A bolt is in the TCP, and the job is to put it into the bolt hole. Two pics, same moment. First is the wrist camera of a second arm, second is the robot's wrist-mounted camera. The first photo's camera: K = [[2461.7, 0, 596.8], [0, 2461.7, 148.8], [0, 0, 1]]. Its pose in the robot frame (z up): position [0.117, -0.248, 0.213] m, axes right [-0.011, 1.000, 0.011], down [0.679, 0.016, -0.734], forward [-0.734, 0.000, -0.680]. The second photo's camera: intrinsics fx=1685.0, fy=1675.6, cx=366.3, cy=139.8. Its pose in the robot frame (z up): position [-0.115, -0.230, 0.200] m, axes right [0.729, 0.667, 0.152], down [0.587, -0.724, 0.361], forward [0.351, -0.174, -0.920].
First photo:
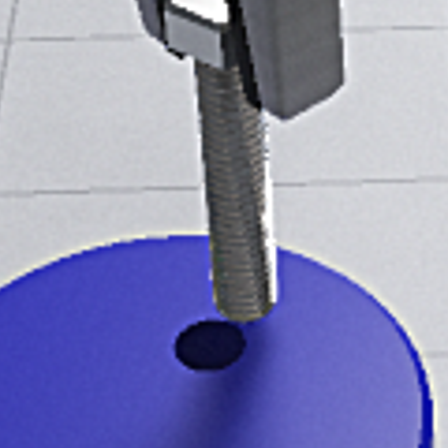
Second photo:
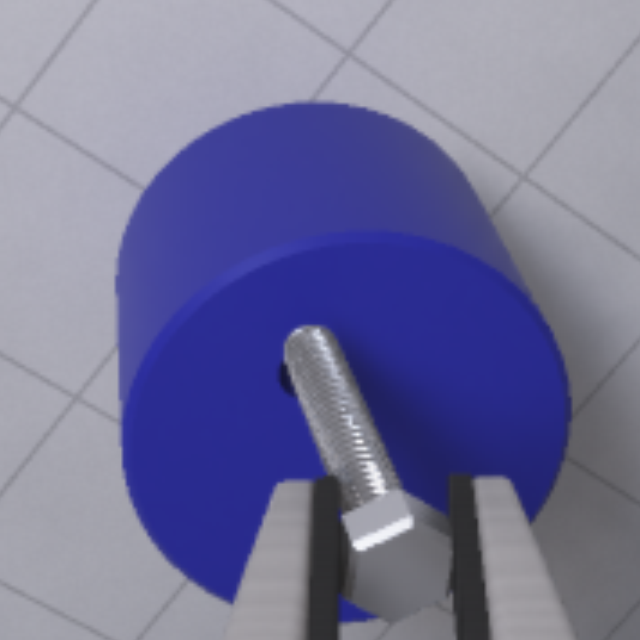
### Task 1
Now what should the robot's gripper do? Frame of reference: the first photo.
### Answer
Swing the bolt's rear end 4° away from the camera, pivoting on its tip. Shift the bolt 3.8 mm left and 2.4 mm towards the camera. Then push it straight in.
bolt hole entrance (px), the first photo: [209, 345]
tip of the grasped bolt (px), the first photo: [245, 301]
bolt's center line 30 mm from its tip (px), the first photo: [229, 74]
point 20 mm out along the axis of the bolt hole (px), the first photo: [188, 192]
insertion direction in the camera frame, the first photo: [-0.01, 0.73, 0.68]
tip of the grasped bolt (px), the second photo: [309, 348]
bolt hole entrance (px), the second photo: [309, 373]
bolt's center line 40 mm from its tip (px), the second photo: [401, 571]
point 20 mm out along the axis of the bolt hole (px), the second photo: [334, 473]
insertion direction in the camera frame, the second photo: [-0.15, -0.36, 0.92]
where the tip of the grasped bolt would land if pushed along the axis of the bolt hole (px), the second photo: [306, 336]
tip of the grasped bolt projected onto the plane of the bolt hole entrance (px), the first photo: [247, 321]
